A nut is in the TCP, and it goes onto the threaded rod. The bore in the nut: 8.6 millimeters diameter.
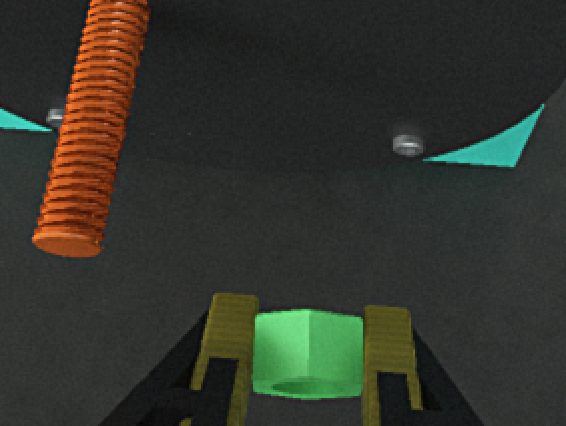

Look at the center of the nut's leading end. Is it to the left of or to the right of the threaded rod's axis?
Right

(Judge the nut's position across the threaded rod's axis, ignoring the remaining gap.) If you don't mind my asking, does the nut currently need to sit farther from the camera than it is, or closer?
closer

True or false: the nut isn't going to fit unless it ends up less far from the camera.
True

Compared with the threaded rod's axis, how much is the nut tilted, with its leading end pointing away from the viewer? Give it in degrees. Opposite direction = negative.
0
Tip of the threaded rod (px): (67, 247)
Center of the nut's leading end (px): (308, 323)
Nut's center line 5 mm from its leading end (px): (307, 370)
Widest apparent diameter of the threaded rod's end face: 70 px
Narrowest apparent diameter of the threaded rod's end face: 19 px
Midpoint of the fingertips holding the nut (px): (309, 327)
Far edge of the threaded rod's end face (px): (69, 257)
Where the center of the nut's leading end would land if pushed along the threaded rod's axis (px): (309, 308)
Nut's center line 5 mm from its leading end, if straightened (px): (305, 370)
